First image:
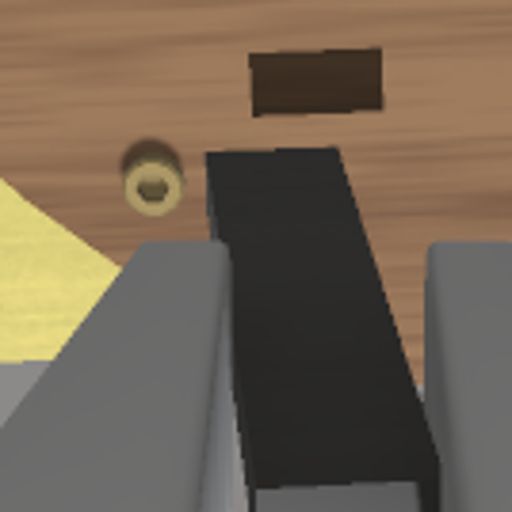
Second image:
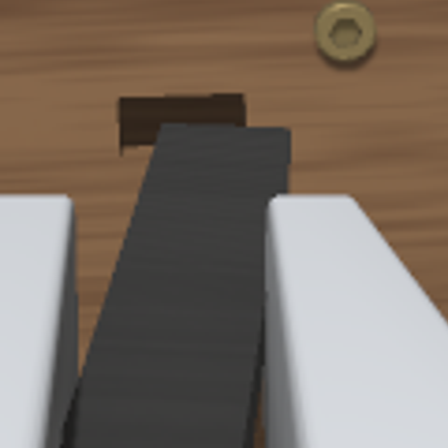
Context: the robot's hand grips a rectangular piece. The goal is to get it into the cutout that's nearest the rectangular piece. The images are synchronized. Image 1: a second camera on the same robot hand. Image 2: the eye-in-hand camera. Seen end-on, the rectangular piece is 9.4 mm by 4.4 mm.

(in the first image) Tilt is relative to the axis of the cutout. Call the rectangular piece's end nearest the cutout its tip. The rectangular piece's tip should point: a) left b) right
b
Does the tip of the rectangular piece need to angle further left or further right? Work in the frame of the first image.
Further right
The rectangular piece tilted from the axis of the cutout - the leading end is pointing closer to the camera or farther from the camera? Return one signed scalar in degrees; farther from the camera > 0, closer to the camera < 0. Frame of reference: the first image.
0
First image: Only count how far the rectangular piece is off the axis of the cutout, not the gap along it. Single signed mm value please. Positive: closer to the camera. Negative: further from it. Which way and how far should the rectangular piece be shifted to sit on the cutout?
2.9
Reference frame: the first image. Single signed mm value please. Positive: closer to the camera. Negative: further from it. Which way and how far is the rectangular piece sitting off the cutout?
-2.9
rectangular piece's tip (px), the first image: (271, 178)
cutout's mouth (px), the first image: (316, 82)
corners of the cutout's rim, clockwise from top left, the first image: (248, 53), (381, 47), (383, 111), (252, 116)
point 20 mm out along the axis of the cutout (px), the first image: (314, 174)
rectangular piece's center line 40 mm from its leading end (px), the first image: (334, 448)
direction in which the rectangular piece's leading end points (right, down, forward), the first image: [-0.11, -0.34, 0.94]
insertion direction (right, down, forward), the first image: [0.00, -0.33, 0.94]
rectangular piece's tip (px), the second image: (225, 154)
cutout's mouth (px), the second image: (182, 126)
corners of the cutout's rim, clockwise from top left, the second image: (117, 98), (245, 92), (247, 153), (120, 158)
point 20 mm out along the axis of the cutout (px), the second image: (183, 226)
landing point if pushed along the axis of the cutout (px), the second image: (221, 92)
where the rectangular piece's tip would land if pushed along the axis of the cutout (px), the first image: (276, 117)
